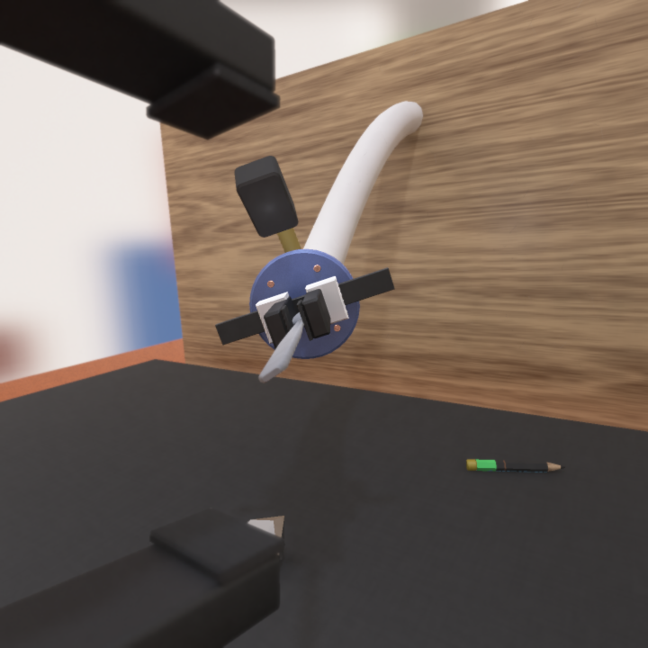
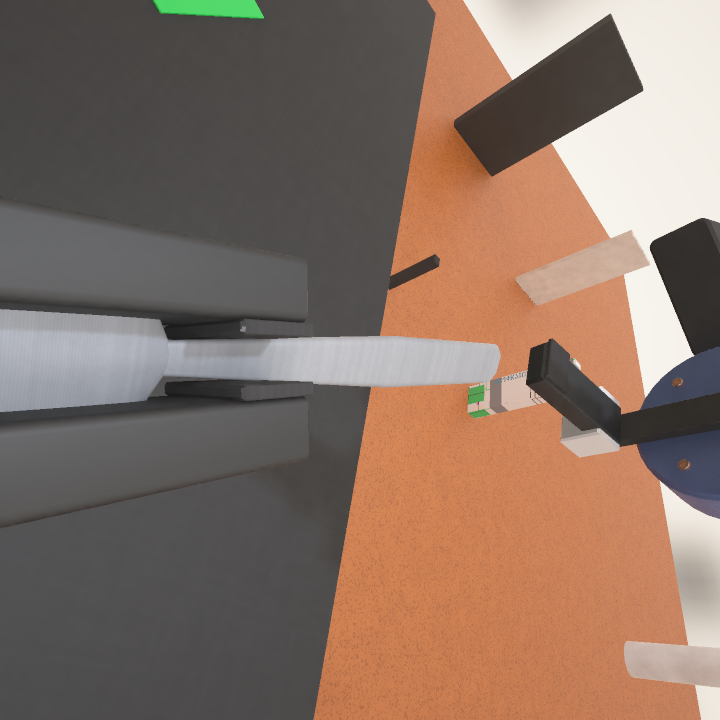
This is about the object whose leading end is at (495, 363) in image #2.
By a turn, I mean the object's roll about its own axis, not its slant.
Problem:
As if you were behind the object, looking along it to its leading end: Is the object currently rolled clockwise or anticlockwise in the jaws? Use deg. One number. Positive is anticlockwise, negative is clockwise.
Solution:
-16.3
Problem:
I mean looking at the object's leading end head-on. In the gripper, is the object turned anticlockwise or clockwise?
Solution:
anticlockwise
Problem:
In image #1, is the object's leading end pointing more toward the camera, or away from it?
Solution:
toward
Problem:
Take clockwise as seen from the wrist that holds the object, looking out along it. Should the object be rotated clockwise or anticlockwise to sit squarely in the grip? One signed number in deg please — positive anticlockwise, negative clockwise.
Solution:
16.3
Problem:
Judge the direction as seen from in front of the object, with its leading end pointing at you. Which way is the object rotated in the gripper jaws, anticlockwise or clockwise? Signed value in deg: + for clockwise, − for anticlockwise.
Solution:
-16.3
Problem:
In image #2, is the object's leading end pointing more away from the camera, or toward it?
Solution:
away
